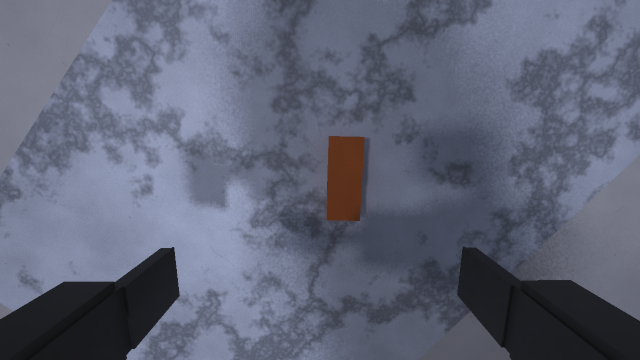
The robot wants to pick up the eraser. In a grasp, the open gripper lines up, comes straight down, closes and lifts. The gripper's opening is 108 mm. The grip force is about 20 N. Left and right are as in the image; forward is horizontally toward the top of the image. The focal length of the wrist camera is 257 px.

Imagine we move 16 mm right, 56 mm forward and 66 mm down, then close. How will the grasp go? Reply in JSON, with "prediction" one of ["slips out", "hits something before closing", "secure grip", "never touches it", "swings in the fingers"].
{"prediction": "secure grip"}

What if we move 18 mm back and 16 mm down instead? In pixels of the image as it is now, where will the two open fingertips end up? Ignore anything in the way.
(200, 288) and (436, 288)

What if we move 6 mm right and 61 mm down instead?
(241, 218) and (416, 218)

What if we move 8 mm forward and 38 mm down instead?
(214, 218) and (422, 218)

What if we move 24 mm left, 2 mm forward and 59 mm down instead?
(190, 215) and (368, 215)
